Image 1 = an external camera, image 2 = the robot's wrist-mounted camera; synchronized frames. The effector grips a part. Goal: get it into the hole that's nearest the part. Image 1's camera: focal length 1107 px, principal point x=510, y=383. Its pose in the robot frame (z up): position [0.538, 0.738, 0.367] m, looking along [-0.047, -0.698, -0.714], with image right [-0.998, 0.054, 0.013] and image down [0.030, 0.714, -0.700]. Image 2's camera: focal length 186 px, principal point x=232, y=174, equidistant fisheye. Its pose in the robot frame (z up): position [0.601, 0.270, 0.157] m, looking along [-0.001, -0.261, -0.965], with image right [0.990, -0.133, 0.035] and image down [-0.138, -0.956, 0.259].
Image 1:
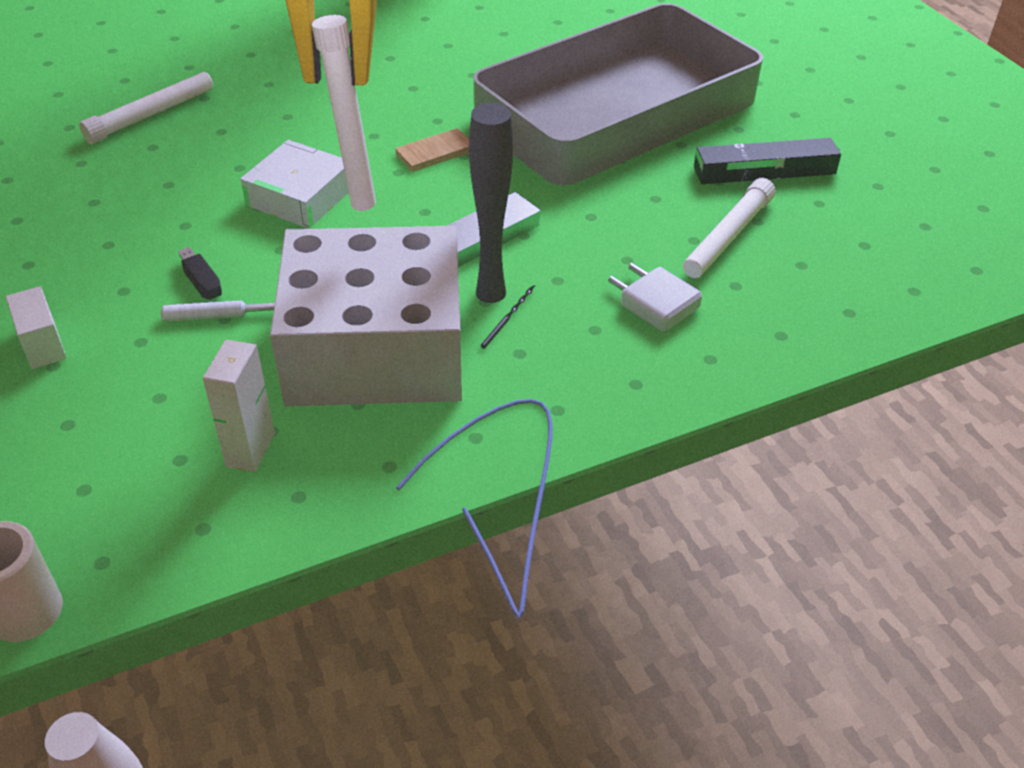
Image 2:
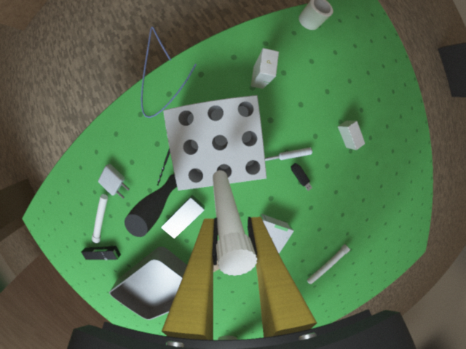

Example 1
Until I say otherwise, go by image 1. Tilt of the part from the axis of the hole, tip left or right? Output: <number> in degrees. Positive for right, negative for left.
4.4

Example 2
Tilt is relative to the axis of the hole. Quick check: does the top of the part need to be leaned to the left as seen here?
No.

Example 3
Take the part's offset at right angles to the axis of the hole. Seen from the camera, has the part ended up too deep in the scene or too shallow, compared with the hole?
Too shallow

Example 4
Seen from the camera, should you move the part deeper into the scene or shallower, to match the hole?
Deeper

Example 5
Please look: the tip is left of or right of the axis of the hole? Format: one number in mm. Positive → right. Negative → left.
3

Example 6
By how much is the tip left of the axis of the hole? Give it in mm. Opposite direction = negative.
-3

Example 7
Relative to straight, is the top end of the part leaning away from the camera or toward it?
It leans 6.6 degrees away from the camera.

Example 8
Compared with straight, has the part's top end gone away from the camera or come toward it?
Away
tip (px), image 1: x=363, y=205
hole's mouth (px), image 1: x=362, y=242
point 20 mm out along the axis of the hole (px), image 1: x=359, y=215
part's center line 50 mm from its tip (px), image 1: x=348, y=124
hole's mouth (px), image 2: x=224, y=171
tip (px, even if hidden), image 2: x=219, y=177
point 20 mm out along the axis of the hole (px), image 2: x=223, y=176
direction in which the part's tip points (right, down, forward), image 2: [-0.14, -0.35, 0.93]
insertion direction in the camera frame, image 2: [-0.04, -0.26, 0.97]
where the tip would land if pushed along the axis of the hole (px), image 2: x=220, y=170
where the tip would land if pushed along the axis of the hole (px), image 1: x=367, y=244

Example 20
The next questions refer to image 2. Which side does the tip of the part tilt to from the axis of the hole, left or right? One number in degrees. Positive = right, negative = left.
-5.8
